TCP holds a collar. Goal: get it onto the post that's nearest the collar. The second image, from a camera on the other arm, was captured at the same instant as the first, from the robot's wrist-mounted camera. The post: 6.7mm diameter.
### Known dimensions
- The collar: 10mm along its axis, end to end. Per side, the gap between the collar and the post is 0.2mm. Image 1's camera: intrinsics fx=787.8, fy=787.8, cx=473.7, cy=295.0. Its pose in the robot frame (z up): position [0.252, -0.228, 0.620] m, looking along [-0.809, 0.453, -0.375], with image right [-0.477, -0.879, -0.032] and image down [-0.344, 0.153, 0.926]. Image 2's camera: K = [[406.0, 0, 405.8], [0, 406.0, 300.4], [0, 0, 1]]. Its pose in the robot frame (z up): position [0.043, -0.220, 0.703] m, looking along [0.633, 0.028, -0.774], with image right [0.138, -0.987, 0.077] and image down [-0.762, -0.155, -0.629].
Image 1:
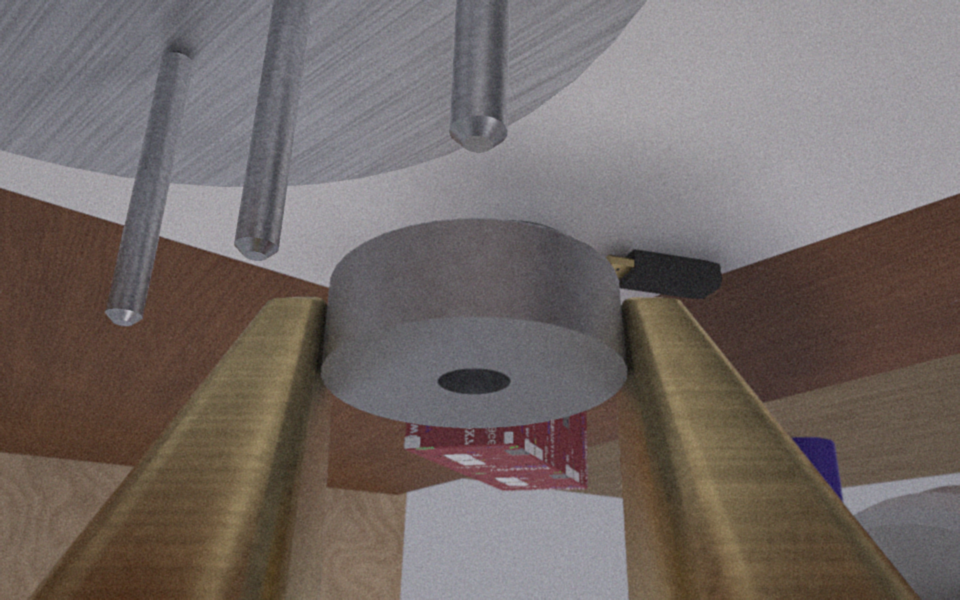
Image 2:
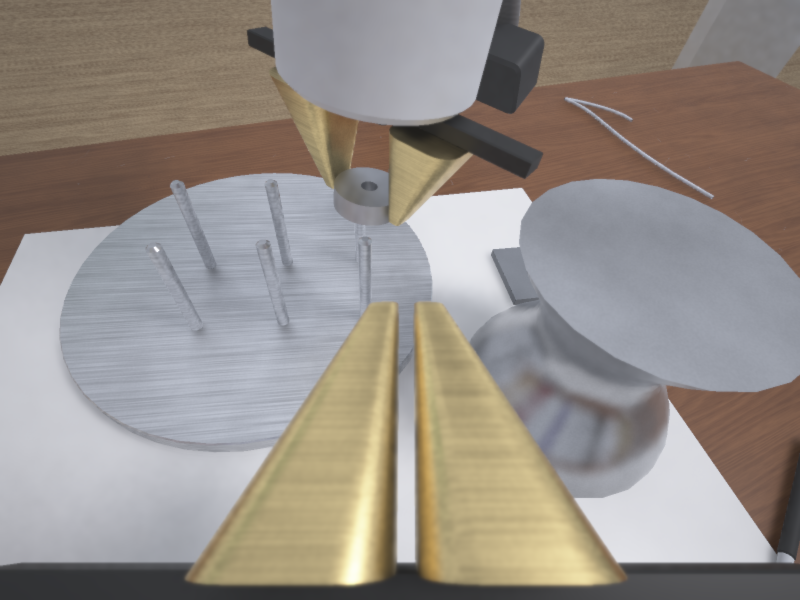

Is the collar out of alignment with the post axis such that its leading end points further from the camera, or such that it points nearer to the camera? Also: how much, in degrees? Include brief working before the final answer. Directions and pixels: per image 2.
If it were straight, the collar would be seen about 52° from end-on
It's seen about 55° from end-on
Its back end leans 55 - 52 = 3° further from the camera, so its leading end points nearer to the camera
Final answer: nearer, 3°

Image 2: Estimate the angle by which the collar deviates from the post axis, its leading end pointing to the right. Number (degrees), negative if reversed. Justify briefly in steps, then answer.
Leading end at (367, 205)
10 mm back along its center line: (369, 185)
If it were straight, that would be at (367, 185)
The difference has a component of 1.9 px to the right
At about 2.38 px/mm, that's 1.9 / 2.38 = 0.8 mm
Its back end leans asin(0.8 / 10) = 5° that way, so its leading end points to the left
Final answer: -5

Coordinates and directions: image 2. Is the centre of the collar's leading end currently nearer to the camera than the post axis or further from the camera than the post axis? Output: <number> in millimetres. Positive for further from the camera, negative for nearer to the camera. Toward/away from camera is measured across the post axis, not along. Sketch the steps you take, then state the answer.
Image 2: leading end at (367, 205), post at (365, 238)
Image 1: leading end at (474, 294), post at (477, 144)
Let g be the gap along the axis, d the offset away from image 2's camera, and s the offset to the right in image 2
s ≈ 1.0 mm
In image 2 it looks 14.7 mm out along the axis: 0.74 g + 0.67 d = 14.7
In image 1 it looks 15.2 mm out along the axis: 0.84 g - 0.41 d - 0.35 s = 15.2
Solving: g = 19.0 mm, d = 1.0 mm
Final answer: 1.0
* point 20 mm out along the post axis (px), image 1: (472, 308)
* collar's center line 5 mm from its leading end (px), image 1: (474, 338)
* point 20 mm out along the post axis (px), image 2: (365, 204)
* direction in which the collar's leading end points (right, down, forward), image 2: [-0.15, 0.66, 0.73]
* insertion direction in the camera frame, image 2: [-0.08, 0.63, 0.77]
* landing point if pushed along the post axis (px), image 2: (367, 237)
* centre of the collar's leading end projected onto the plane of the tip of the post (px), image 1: (479, 137)

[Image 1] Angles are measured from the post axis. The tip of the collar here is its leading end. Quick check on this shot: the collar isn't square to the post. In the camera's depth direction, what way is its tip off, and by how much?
Away from the camera, 5°

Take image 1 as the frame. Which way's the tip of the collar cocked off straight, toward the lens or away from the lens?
Away
